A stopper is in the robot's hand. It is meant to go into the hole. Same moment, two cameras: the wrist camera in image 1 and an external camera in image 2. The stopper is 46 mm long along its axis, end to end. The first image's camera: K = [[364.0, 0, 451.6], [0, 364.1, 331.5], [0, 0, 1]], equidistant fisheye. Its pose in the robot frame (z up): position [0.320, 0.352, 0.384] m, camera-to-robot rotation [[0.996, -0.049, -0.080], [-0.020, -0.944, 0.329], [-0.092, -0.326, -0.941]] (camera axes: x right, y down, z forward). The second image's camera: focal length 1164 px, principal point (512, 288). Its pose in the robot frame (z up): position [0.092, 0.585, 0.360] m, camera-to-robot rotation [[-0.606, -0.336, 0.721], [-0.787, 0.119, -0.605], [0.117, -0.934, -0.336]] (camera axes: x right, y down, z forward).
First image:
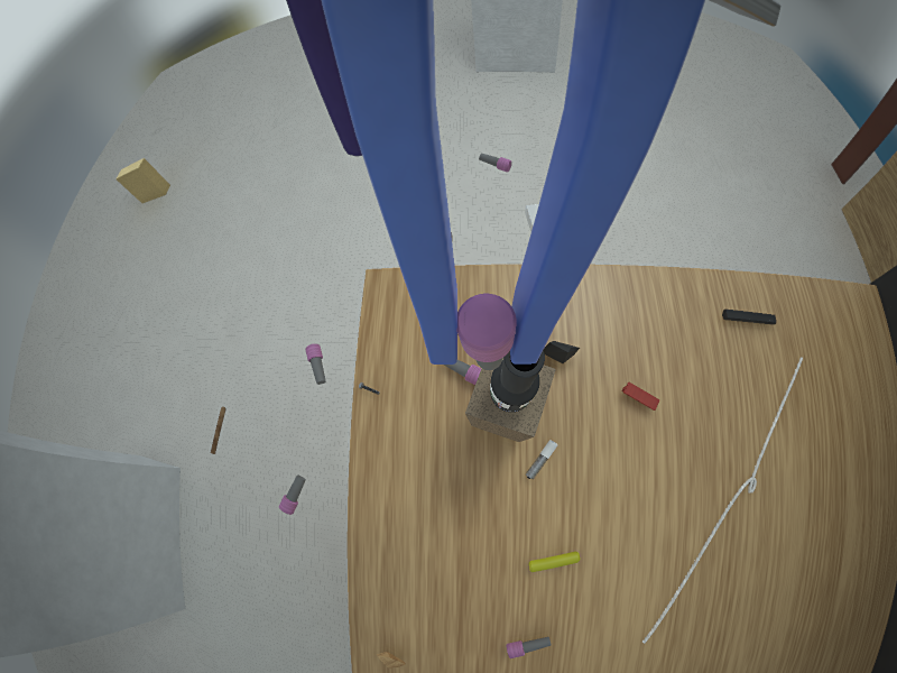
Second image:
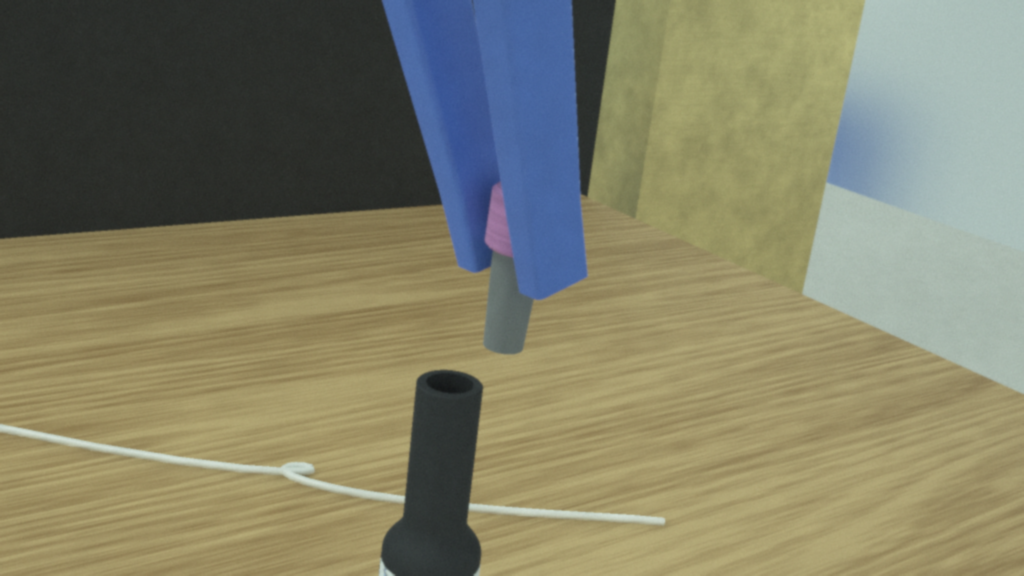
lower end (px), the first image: (489, 357)
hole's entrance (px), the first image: (524, 357)
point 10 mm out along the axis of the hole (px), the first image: (526, 351)
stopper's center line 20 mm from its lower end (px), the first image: (488, 344)
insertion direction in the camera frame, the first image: [0.09, 0.33, 0.94]
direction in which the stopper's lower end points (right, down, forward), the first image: [0.12, 0.31, 0.94]
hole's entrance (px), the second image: (449, 383)
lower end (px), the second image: (503, 345)
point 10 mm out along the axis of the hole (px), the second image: (453, 351)
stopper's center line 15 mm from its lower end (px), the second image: (510, 296)
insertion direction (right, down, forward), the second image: [-0.12, 0.93, 0.34]
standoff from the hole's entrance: 18.1 mm
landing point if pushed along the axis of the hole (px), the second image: (495, 404)
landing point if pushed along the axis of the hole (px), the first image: (489, 367)
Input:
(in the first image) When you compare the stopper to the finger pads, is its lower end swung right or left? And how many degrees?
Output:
6.6° right
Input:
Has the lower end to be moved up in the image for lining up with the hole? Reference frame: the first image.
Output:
yes
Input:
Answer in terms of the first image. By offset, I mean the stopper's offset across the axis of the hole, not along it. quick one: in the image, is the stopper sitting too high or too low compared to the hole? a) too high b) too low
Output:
b
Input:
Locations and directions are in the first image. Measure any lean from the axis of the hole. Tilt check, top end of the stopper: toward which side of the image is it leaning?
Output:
Left
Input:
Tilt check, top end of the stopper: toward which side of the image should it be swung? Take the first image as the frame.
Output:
Right
